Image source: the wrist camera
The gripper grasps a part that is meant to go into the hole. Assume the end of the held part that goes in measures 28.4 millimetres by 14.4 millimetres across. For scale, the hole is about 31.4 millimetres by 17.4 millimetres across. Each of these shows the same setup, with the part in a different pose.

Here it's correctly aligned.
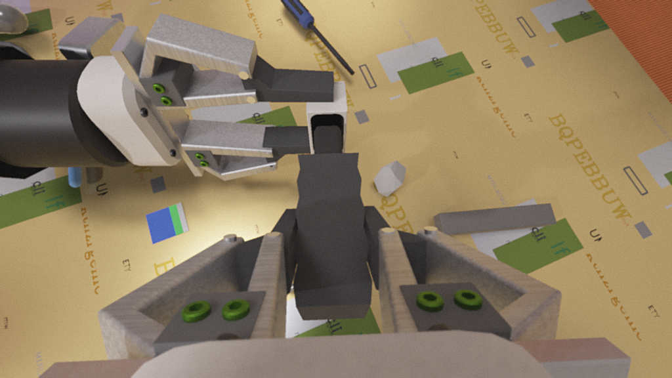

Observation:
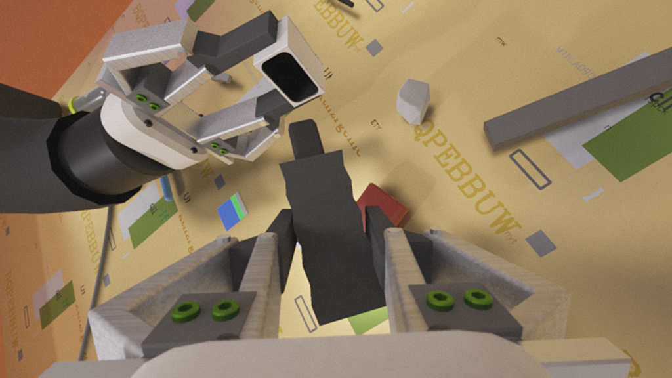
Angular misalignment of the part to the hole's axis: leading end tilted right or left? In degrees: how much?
left, 12°
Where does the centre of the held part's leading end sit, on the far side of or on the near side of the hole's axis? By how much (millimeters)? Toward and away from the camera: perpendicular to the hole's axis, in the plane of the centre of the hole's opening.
far side, 11.8 mm
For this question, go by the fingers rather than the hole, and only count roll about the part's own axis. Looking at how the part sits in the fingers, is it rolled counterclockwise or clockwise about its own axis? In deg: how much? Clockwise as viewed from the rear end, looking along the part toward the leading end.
clockwise, 1°
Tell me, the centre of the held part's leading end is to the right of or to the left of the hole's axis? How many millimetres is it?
right, 5.6 mm
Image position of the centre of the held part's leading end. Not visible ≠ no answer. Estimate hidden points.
(302, 133)

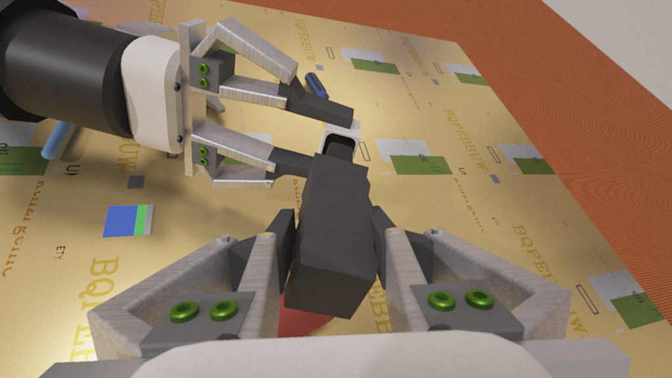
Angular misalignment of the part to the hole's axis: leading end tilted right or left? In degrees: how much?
left, 1°
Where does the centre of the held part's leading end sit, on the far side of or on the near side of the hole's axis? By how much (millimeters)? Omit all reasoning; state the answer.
far side, 0.3 mm
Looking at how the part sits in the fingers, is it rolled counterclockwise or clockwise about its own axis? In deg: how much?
clockwise, 18°
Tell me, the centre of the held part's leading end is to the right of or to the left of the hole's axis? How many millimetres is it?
left, 0.2 mm
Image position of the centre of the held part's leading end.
(335, 161)

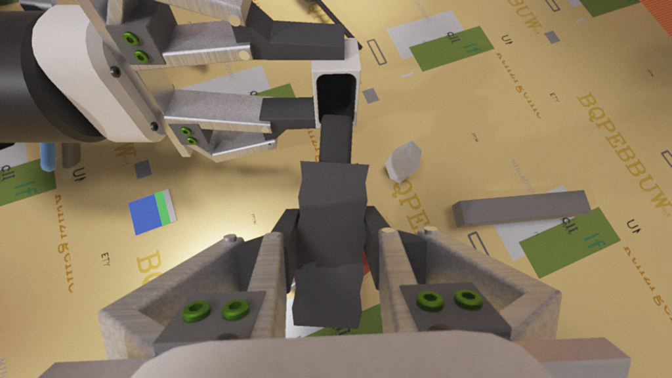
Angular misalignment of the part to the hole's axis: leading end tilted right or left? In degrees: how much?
right, 6°
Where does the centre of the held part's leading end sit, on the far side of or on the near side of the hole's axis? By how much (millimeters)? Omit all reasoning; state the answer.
far side, 4.6 mm
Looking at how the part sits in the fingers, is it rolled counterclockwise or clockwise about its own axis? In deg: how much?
0°
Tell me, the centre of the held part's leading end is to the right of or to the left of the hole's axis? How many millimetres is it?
left, 0.3 mm
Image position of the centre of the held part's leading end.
(336, 122)

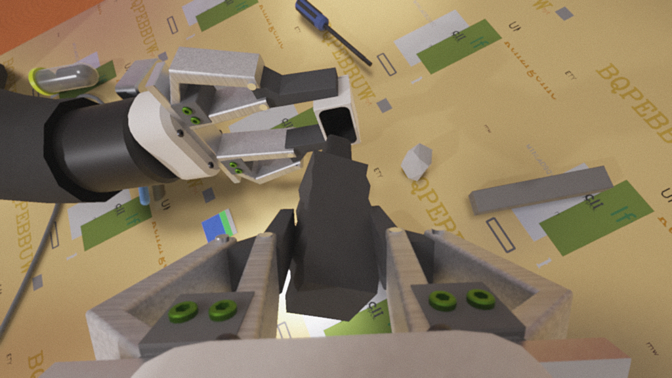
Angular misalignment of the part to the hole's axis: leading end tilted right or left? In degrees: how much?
right, 2°
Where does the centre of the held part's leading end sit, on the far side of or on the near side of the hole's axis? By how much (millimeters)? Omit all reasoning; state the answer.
far side, 5.3 mm
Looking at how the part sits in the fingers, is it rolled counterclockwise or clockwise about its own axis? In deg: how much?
clockwise, 20°
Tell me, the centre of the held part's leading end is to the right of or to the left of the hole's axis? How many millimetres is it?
left, 4.6 mm
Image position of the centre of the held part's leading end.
(332, 152)

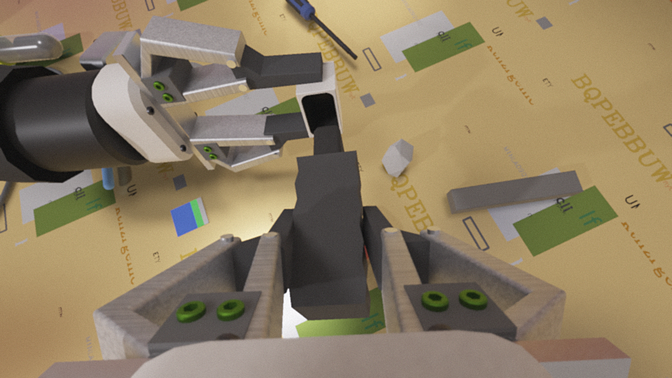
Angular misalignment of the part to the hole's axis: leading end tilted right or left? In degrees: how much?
right, 1°
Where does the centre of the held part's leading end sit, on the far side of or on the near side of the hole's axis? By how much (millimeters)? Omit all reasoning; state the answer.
far side, 3.9 mm
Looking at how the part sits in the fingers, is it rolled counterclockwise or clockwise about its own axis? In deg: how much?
counterclockwise, 8°
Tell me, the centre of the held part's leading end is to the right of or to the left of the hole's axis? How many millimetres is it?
right, 4.9 mm
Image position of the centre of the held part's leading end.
(330, 141)
